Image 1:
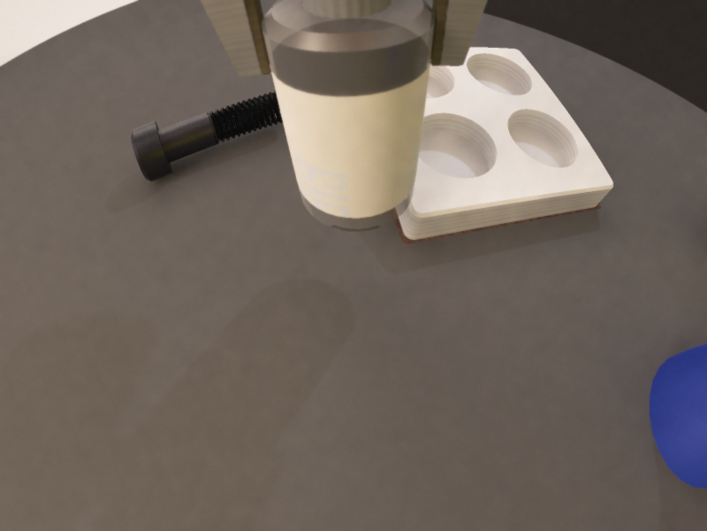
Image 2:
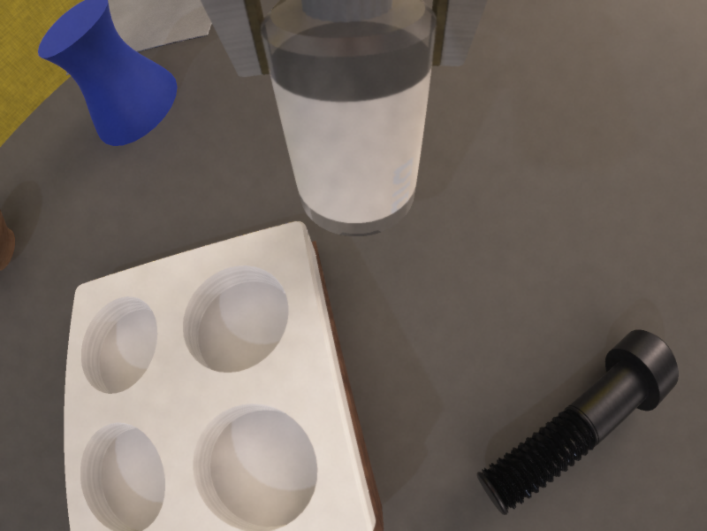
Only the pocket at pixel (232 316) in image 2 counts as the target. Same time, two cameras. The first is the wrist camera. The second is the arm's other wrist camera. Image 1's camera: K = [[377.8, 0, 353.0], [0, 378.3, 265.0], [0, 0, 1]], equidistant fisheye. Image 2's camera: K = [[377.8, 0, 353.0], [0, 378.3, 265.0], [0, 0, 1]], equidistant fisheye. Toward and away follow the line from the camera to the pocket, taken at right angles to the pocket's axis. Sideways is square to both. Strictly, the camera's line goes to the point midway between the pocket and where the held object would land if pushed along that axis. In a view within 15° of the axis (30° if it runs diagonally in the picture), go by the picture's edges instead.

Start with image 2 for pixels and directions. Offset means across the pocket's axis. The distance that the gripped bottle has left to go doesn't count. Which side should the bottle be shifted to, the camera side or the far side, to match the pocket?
The camera side, 11.7 mm.
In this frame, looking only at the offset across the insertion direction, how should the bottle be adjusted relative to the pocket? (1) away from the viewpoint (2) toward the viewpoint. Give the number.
2
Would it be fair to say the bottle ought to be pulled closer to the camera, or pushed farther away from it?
pulled
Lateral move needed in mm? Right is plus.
-42.5 mm
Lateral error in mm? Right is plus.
42.5 mm
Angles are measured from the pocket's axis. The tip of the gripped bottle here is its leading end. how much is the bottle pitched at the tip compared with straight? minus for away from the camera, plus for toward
-4°
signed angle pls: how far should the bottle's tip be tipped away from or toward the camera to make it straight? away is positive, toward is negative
-4°
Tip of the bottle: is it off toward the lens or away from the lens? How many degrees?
Away from the lens, 4°
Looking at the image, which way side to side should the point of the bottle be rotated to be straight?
Right
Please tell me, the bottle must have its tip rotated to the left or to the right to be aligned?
To the right.
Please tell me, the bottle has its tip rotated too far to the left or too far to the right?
Too far to the left.
